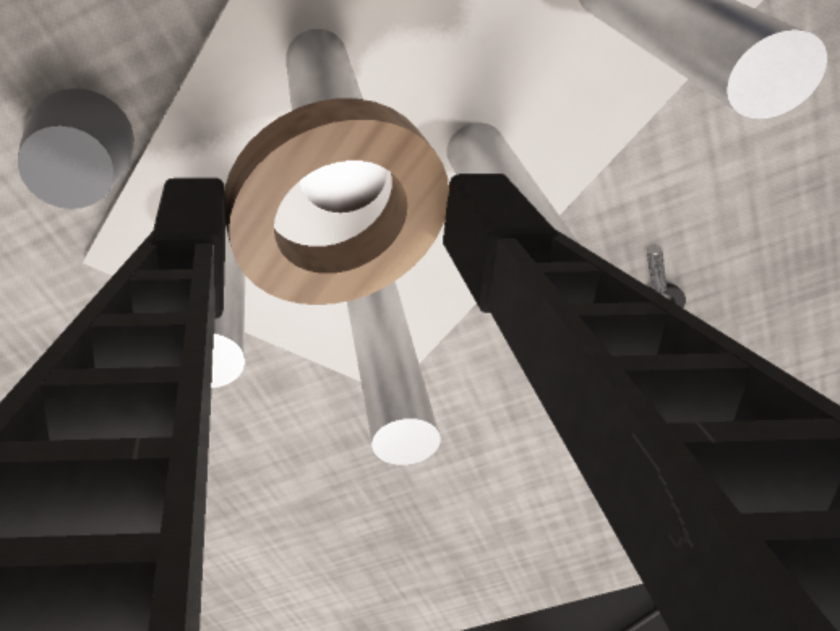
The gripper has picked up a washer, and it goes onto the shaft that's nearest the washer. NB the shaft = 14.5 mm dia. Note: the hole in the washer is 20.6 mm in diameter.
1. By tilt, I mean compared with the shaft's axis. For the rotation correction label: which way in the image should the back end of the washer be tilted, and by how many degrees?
Left, 9°

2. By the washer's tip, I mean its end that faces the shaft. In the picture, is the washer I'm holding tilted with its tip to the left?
Yes

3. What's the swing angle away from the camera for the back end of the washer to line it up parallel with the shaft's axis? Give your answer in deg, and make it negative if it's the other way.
-6

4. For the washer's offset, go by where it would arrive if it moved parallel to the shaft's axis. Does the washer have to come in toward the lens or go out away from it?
out

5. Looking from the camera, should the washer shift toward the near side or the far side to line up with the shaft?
Far side
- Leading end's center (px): [329, 194]
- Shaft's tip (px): [343, 176]
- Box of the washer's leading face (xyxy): [223, 97, 431, 276]
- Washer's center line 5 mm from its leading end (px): [338, 212]
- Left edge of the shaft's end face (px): [300, 184]
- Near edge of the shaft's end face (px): [335, 138]
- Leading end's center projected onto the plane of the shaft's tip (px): [325, 176]
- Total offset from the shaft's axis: 3 mm
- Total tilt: 11°
